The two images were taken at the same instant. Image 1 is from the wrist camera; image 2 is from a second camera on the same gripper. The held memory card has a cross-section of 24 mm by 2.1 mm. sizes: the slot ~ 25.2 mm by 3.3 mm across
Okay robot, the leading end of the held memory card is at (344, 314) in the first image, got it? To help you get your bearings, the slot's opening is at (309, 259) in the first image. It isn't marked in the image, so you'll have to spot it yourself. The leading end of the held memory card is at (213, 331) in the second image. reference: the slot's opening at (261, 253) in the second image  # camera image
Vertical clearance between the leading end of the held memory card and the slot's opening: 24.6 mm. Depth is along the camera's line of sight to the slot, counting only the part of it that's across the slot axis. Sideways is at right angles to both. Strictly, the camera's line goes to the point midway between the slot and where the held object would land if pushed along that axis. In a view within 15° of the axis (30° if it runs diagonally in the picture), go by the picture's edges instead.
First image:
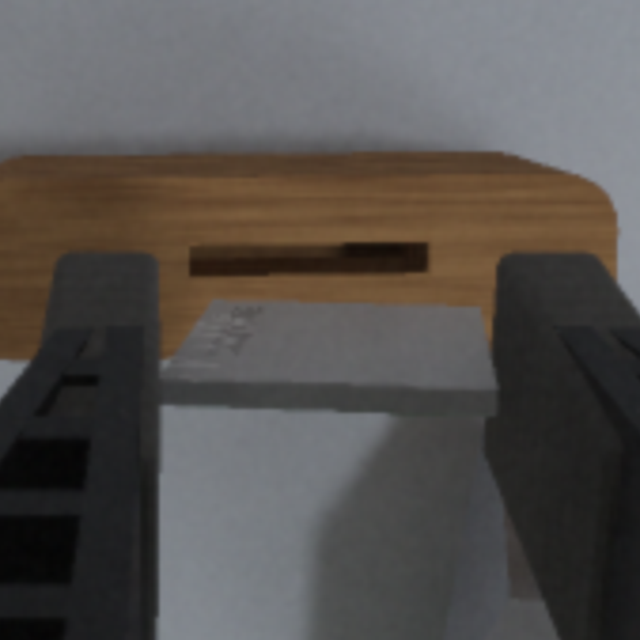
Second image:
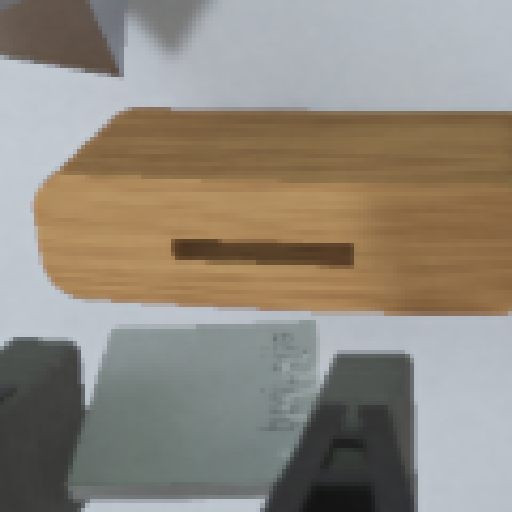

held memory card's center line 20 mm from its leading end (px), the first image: (333, 361)
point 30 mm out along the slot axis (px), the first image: (355, 310)
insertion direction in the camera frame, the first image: [-0.05, -0.13, 0.99]
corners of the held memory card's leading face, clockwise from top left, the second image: (111, 326), (316, 319), (317, 335), (113, 342)
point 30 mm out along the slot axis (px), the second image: (202, 364)
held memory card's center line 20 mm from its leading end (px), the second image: (202, 424)
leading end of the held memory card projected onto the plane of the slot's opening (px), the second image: (261, 244)
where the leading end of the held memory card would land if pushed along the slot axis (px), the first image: (308, 272)
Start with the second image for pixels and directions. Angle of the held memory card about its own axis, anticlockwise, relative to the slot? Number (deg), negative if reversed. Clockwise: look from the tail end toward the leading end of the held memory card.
0
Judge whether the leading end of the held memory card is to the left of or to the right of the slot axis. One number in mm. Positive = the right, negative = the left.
-0.6
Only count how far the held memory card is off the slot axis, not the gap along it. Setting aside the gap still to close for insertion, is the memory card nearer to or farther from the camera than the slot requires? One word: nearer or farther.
nearer
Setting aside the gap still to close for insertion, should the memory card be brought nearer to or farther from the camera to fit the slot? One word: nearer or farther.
farther
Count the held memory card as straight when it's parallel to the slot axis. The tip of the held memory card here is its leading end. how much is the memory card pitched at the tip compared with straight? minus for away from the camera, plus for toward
-6°
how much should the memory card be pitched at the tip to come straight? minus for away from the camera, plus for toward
+6°
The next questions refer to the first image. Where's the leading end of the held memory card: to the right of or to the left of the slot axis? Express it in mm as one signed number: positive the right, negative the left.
-0.1
